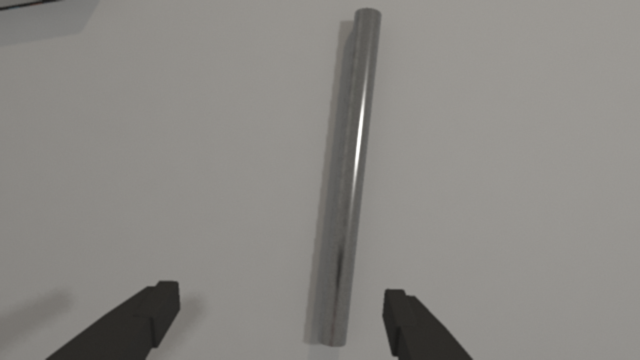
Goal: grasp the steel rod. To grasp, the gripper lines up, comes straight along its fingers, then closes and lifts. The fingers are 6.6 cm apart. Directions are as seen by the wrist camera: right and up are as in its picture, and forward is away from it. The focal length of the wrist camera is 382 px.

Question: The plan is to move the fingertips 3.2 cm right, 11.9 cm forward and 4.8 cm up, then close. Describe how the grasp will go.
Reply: It's held firmly, and lifts cleanly.

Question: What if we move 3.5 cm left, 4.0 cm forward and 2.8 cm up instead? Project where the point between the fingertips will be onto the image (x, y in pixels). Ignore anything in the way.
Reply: [209, 204]

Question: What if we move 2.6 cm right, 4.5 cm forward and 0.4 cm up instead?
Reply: [351, 259]
